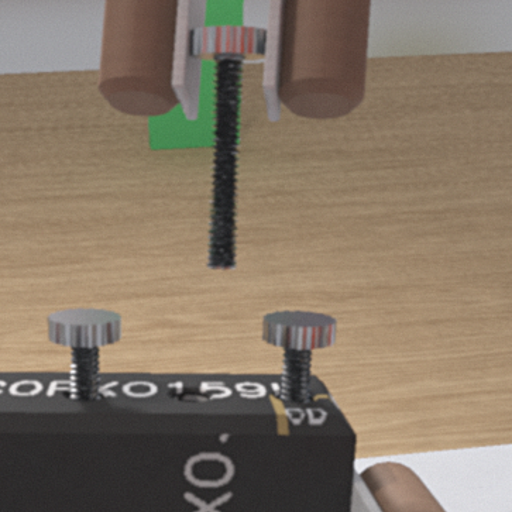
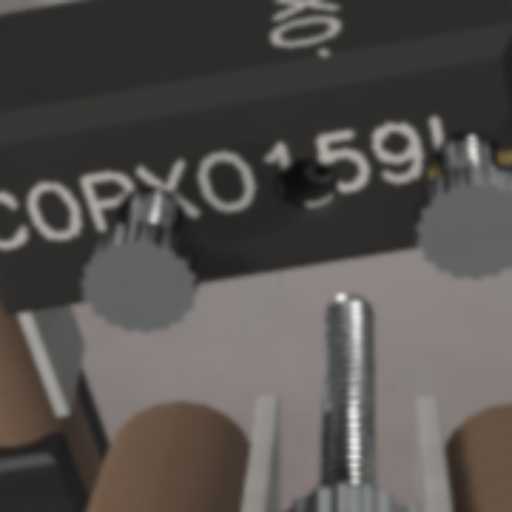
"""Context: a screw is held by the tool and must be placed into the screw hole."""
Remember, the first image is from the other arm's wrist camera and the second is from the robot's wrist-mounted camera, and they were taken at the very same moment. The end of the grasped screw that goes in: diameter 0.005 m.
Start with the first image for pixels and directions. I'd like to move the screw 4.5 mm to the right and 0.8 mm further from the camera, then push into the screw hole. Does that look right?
Not yet. That move goes the wrong way. Swing the screw's back end 2° nearer to the camera, pivoting on its tip. Shift the screw 4.5 mm to the left and 0.8 mm further from the camera. Then push it straight in.
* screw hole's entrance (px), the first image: [190, 394]
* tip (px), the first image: [221, 267]
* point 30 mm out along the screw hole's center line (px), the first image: [194, 213]
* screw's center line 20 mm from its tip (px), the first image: [226, 137]
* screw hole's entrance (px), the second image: [308, 188]
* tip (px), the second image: [349, 312]
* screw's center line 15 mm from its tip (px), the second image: [348, 409]
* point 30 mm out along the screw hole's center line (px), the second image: [300, 366]
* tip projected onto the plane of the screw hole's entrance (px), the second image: [350, 190]
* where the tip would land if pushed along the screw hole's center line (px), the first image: [217, 396]
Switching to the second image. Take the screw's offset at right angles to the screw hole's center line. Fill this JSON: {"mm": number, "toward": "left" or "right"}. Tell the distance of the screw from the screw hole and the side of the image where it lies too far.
{"mm": 4.5, "toward": "right"}
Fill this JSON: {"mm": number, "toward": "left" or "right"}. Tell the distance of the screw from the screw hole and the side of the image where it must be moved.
{"mm": 4.5, "toward": "left"}
